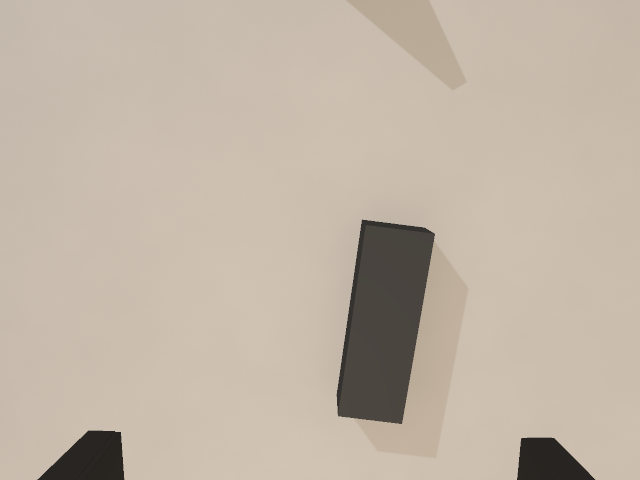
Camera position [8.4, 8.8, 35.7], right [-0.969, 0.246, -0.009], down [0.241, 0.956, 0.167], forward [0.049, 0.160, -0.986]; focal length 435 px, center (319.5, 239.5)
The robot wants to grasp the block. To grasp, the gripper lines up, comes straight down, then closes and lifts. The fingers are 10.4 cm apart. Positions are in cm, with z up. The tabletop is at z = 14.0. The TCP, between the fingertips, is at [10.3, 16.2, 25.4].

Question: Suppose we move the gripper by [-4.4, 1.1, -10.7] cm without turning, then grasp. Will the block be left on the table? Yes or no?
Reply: No
